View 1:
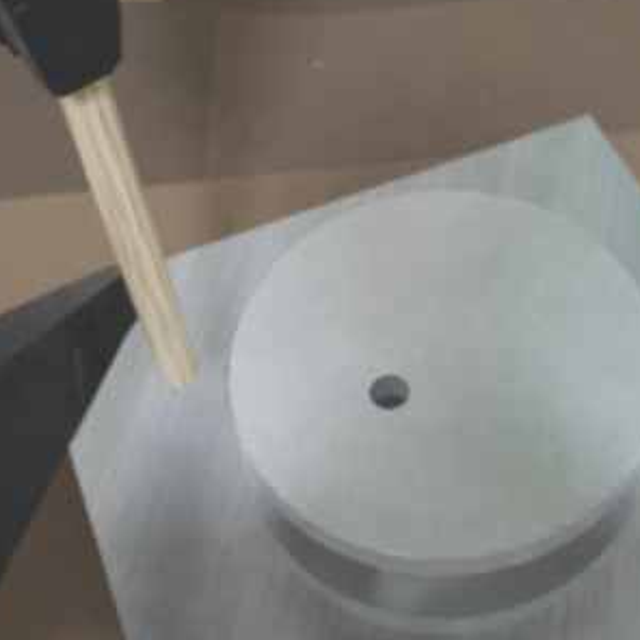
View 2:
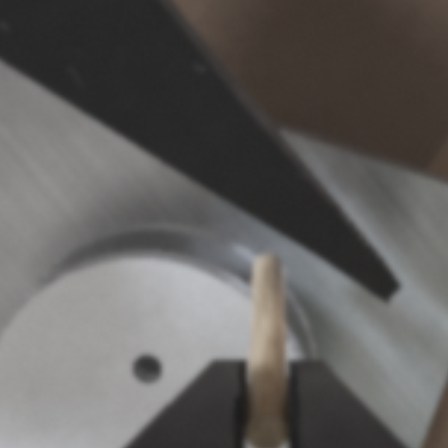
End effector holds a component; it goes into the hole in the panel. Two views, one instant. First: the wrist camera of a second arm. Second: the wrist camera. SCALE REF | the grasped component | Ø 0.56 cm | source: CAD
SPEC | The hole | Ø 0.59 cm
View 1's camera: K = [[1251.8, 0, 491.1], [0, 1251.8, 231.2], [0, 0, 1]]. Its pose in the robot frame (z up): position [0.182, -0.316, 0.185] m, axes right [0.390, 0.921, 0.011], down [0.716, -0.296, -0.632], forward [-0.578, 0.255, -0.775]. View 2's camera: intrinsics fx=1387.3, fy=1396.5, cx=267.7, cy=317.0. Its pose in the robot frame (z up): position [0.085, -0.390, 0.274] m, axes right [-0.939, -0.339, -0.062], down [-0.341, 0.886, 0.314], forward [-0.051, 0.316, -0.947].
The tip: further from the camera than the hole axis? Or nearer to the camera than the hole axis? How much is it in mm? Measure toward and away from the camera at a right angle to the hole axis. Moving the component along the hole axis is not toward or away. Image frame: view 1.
Further, 11.3 mm
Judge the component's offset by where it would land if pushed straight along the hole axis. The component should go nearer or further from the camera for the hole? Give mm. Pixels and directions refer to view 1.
Nearer, 11.3 mm.
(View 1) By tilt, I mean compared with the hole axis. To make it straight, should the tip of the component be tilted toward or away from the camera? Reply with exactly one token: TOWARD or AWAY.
AWAY
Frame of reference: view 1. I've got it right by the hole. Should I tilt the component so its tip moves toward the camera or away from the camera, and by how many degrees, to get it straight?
Tip away from the camera, 4°
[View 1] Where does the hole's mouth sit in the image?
(389, 391)
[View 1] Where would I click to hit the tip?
(179, 371)
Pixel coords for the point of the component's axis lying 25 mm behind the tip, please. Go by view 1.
(140, 256)
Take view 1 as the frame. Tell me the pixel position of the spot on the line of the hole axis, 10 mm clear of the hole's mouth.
(385, 352)
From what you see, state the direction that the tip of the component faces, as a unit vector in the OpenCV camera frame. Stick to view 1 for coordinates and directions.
[0.02, 0.67, 0.74]
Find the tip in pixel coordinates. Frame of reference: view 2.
(268, 268)
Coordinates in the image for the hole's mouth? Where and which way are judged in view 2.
(147, 369)
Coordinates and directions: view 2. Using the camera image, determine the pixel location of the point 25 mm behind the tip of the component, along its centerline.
(268, 313)
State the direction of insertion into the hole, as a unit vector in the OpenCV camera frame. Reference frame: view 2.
[0.06, -0.31, 0.95]
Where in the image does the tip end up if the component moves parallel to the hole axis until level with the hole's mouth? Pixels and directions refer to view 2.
(268, 267)
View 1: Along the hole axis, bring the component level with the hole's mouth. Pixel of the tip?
(180, 372)
